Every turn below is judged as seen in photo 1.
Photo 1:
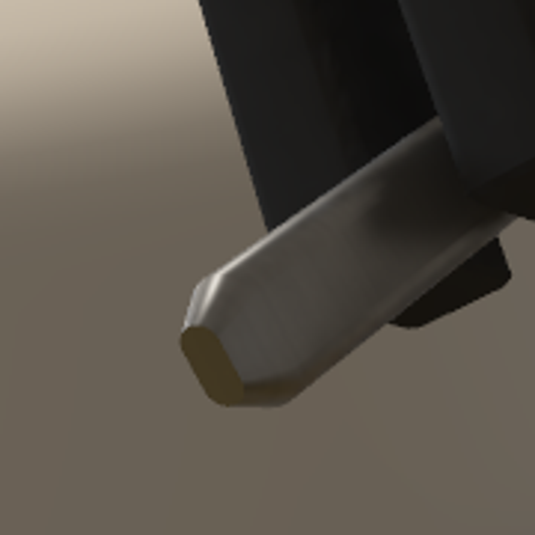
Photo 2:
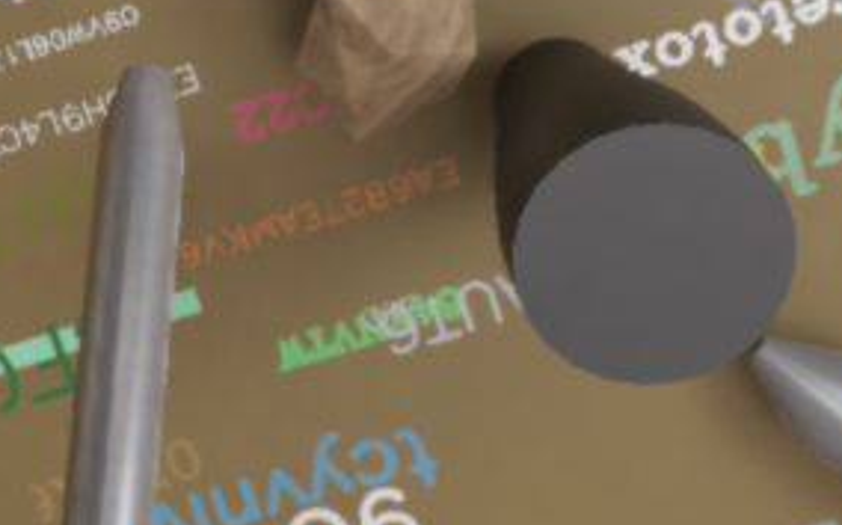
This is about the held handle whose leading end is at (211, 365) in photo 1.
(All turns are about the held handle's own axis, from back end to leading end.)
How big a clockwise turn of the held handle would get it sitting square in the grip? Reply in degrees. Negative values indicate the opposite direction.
-7
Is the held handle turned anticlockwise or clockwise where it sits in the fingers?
clockwise
